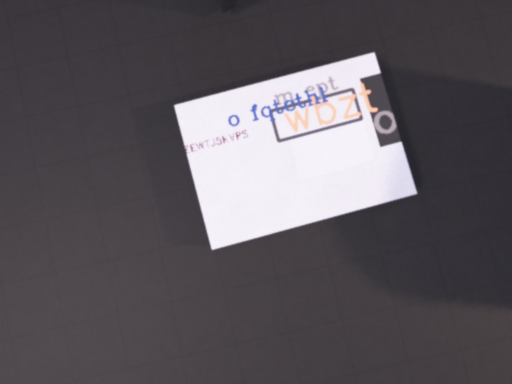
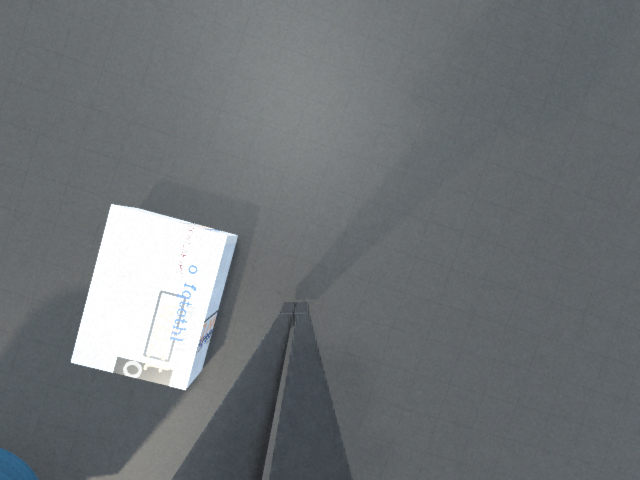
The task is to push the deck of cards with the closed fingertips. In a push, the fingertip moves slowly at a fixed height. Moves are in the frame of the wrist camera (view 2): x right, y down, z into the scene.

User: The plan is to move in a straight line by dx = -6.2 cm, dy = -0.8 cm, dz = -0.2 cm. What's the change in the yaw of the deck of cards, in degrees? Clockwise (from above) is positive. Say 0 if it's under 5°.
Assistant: 0

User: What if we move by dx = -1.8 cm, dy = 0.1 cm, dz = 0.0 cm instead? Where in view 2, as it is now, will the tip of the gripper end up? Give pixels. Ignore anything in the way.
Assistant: (264, 309)

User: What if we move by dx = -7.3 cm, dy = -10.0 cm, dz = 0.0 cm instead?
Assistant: (170, 135)

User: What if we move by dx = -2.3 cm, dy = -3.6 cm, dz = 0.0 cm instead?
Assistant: (256, 246)

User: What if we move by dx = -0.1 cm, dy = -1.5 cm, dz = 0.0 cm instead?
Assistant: (293, 282)
